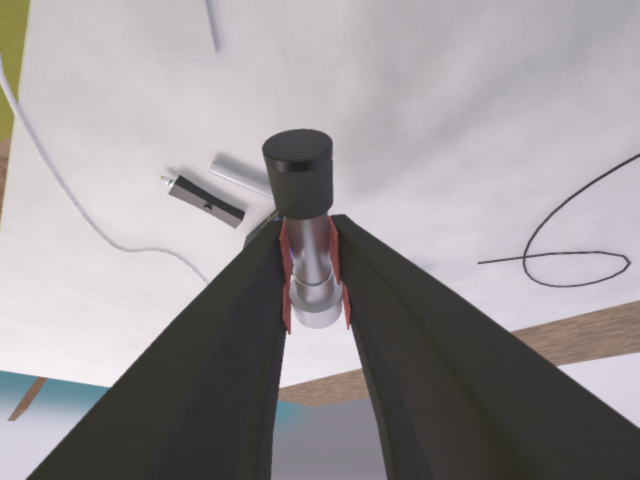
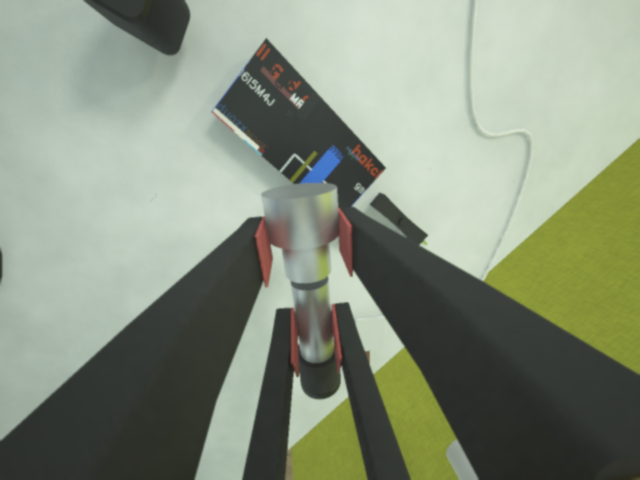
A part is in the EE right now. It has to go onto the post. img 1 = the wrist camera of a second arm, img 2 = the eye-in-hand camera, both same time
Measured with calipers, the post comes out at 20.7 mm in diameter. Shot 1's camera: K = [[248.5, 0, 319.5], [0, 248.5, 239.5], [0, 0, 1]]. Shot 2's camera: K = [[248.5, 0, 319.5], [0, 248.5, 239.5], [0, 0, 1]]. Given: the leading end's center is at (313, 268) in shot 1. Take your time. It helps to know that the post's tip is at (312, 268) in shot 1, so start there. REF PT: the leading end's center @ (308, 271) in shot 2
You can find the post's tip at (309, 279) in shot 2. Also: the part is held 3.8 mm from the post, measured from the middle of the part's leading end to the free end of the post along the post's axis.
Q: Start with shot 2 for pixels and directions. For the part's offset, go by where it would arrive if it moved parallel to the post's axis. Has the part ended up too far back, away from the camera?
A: Yes
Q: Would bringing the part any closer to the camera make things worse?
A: No
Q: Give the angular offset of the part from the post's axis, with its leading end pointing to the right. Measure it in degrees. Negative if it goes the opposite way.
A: 0
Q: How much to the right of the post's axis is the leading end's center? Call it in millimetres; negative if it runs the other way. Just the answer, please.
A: 0.0
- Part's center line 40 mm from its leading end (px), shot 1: (317, 302)
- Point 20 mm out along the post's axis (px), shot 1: (315, 287)
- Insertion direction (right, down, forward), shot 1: [-0.06, -0.70, -0.72]
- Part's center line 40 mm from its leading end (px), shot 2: (300, 198)
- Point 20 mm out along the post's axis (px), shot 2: (305, 245)
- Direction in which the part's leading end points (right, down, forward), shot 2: [0.08, 0.92, 0.38]
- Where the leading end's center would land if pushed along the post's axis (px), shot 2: (309, 277)
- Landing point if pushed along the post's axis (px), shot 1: (312, 265)
